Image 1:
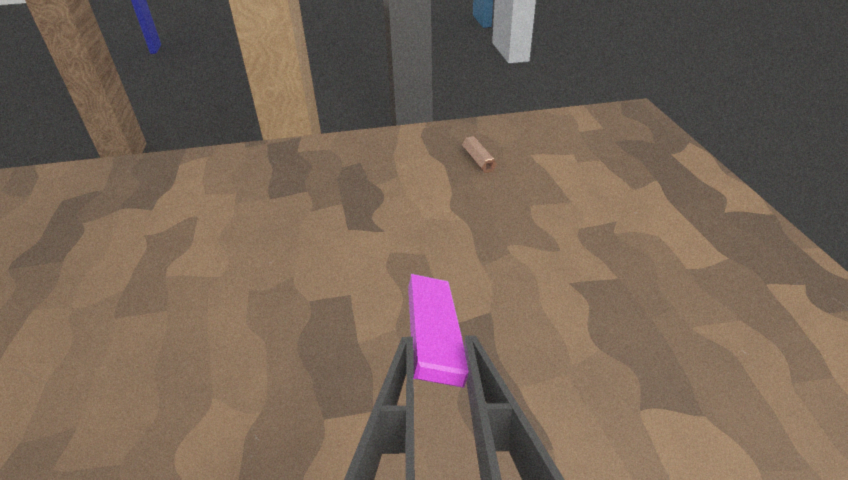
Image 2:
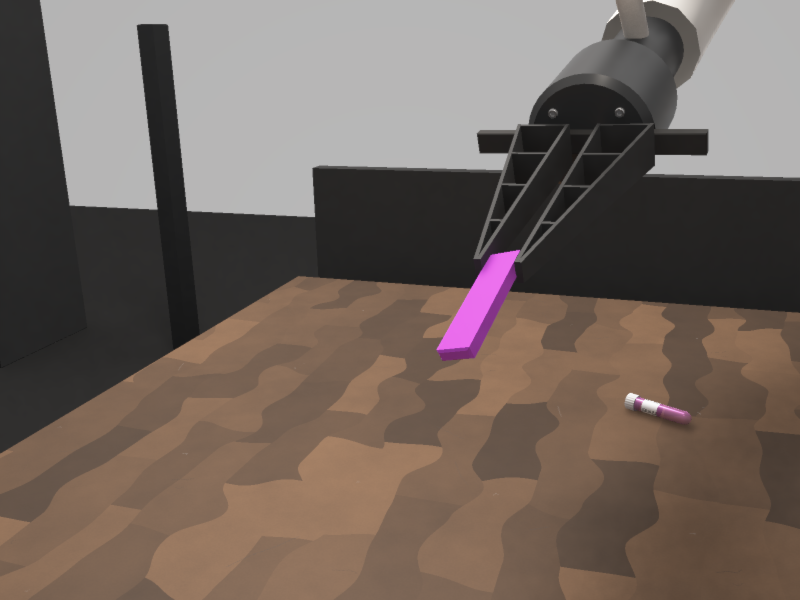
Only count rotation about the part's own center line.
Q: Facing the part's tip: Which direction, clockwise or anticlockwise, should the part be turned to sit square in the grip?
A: clockwise

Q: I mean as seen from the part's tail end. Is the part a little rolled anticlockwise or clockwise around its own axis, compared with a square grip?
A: clockwise
